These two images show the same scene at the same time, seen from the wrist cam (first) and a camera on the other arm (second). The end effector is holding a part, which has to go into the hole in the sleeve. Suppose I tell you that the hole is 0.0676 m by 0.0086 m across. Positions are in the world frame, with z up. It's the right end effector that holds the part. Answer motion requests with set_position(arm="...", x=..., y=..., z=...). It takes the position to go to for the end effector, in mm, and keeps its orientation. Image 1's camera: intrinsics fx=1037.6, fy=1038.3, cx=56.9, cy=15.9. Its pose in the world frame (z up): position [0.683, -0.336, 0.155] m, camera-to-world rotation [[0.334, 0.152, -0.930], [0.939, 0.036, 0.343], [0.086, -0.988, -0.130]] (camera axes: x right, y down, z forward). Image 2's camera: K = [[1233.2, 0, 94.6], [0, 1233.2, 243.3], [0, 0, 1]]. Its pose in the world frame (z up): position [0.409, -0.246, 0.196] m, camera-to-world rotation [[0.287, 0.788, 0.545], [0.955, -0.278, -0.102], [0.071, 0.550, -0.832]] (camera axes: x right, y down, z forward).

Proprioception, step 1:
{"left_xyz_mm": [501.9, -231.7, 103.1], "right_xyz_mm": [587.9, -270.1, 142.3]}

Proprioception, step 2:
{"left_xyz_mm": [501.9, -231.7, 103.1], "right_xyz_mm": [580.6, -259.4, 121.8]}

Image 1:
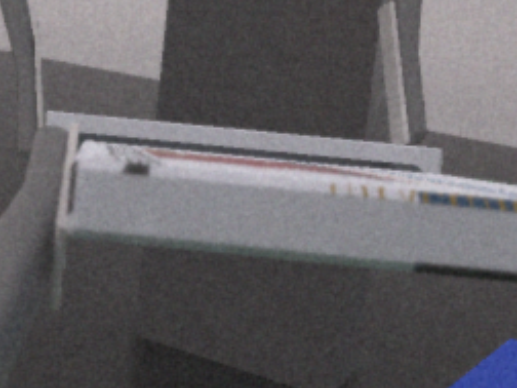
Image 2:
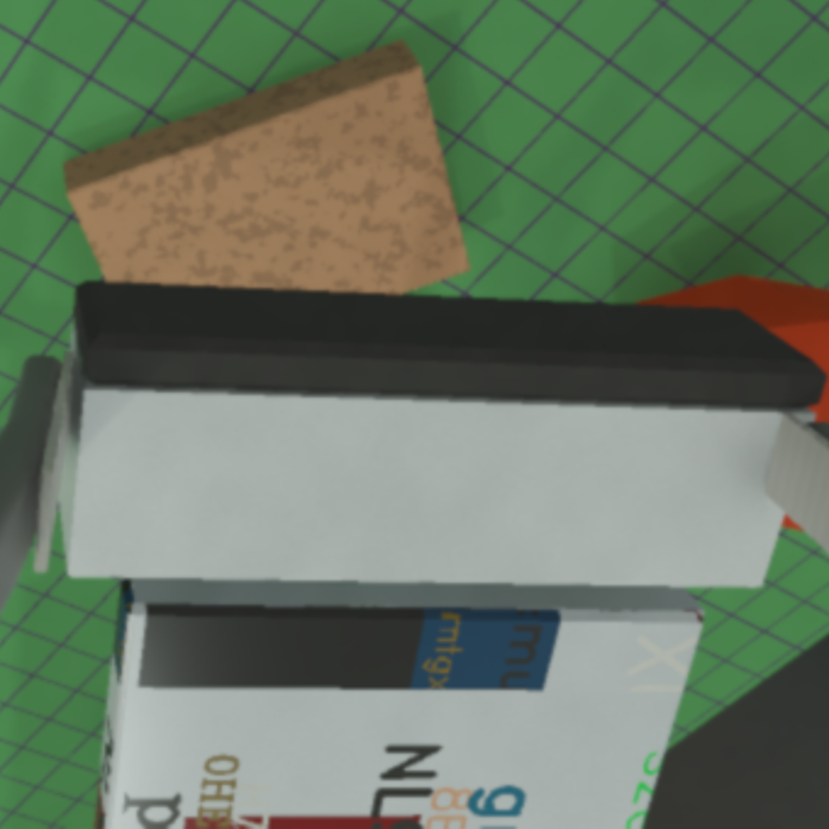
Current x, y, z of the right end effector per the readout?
[580.6, -259.4, 121.8]
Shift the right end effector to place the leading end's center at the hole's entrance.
set_position(arm="right", x=573.0, y=-259.6, z=120.7)
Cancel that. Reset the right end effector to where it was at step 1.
set_position(arm="right", x=587.9, y=-270.1, z=142.3)
